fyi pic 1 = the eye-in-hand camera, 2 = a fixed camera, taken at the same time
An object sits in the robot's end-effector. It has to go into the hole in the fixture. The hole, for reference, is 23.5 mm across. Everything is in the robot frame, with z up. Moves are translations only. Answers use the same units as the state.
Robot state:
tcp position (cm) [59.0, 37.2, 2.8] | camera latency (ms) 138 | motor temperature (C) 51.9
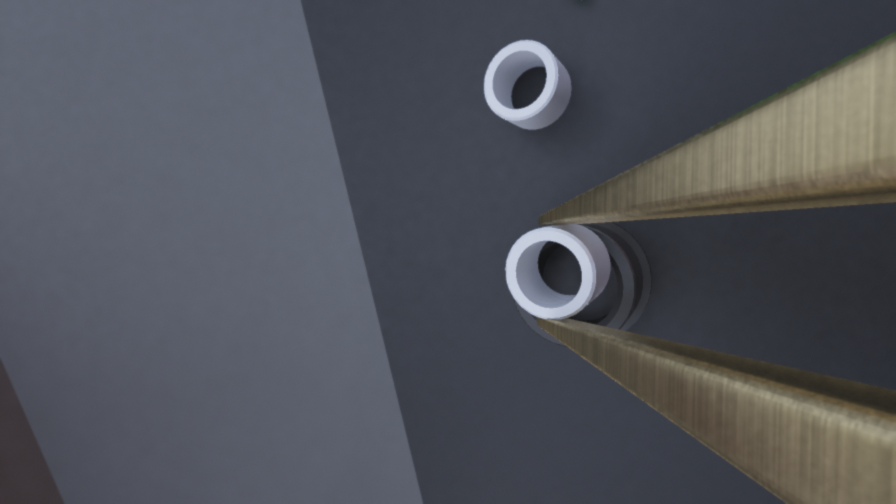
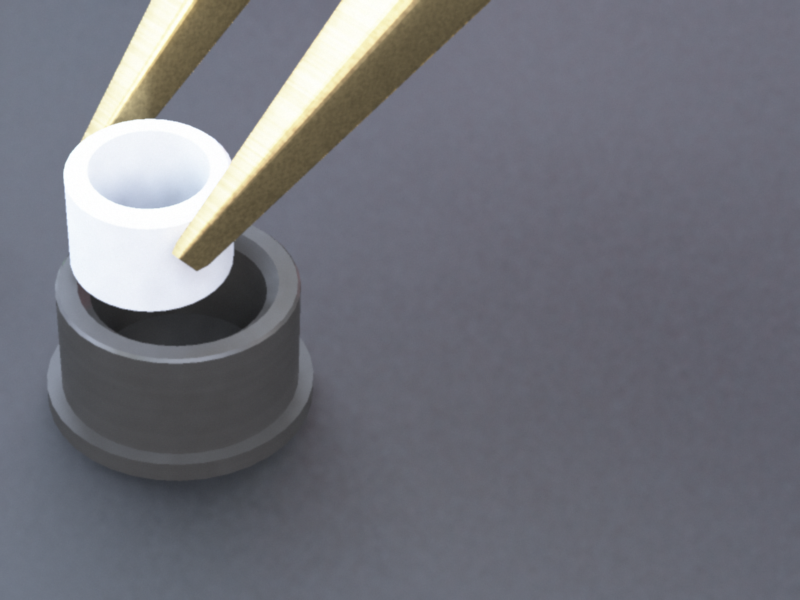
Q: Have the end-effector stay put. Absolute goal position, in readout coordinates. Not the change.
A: [59.0, 37.2, 2.8]
